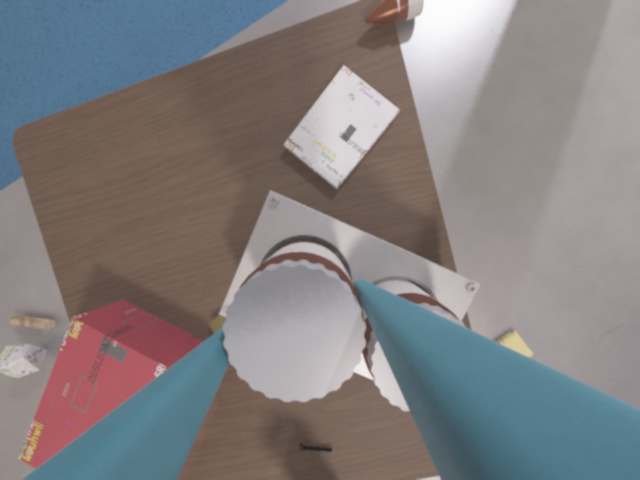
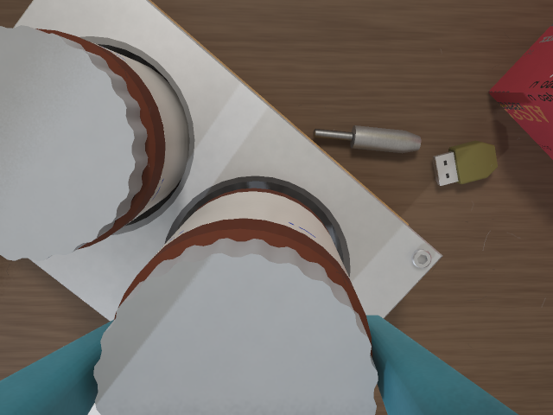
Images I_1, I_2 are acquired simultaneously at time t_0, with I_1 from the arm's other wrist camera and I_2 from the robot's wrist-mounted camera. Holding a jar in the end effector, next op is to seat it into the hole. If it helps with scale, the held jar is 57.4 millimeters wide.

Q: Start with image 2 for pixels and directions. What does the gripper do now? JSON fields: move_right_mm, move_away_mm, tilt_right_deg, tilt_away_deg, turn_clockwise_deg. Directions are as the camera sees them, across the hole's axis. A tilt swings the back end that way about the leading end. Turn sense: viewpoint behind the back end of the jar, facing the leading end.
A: {"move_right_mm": 0.4, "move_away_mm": 0.1, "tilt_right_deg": 0, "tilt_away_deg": 0, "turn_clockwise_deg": 0}

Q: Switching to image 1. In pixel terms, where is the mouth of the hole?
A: (304, 282)

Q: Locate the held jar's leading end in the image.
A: (304, 282)

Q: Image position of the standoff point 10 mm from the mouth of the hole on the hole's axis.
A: (303, 286)

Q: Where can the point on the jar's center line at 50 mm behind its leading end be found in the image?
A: (299, 307)

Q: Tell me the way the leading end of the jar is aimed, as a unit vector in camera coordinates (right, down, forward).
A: [0.02, -0.11, 0.99]

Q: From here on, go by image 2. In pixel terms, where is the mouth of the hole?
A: (255, 270)

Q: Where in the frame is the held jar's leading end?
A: (254, 269)

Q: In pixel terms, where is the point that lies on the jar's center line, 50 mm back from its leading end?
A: (245, 327)

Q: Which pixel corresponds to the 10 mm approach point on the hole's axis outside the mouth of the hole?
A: (254, 278)

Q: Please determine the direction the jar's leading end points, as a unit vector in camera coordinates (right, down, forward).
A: [0.01, -0.18, 0.98]

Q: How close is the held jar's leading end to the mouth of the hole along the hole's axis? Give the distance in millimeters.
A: 0 mm

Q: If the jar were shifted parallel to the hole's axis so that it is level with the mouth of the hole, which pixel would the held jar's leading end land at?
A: (254, 269)

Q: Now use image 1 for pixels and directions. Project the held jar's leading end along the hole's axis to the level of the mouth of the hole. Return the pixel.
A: (304, 282)

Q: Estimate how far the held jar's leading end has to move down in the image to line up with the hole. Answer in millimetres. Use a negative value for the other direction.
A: 0
